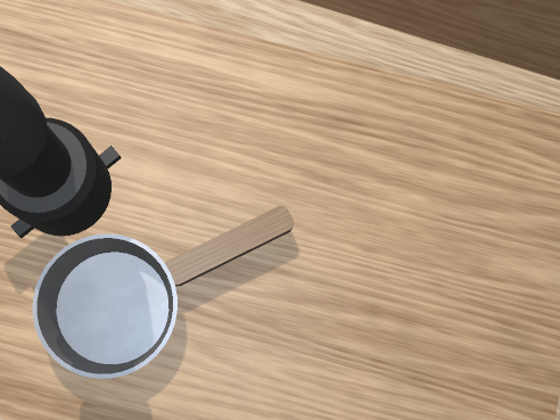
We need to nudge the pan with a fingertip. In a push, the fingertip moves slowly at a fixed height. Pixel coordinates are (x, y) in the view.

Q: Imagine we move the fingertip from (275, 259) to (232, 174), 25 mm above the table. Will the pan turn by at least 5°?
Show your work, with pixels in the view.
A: In the view, it goes mostly up.
The center of mass is at (122, 301).
The push's line passes right of the center of mass.
Pushing up, right of the center of mass, turns it counterclockwise.
Answer: Yes
